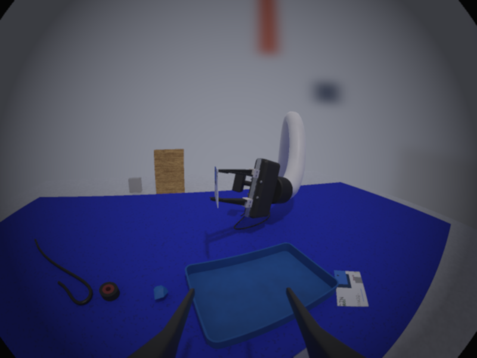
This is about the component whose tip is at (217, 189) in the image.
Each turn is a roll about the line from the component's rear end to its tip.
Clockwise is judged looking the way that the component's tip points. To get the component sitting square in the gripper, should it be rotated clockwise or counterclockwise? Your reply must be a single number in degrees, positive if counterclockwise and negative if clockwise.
+11

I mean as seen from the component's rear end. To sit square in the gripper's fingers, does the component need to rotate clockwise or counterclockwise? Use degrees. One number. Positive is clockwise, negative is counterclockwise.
-11

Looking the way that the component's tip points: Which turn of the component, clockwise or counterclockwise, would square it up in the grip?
Counterclockwise

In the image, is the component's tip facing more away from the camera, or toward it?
Toward

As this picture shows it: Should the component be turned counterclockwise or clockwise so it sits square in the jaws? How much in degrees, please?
11° clockwise
